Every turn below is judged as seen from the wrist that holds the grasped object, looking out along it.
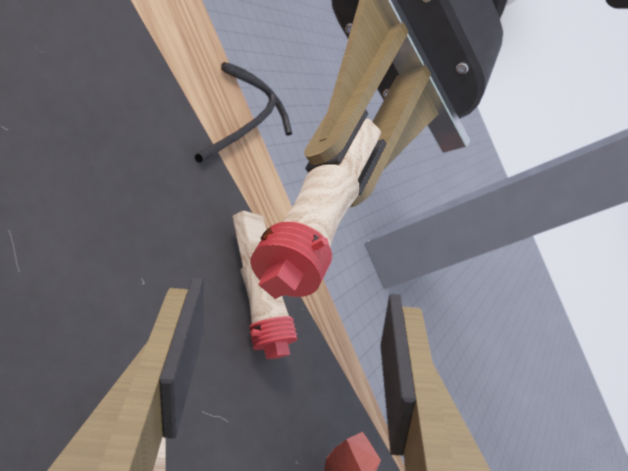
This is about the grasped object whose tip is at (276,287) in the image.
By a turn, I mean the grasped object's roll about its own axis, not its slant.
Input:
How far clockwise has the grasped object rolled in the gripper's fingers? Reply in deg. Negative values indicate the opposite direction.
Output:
+15
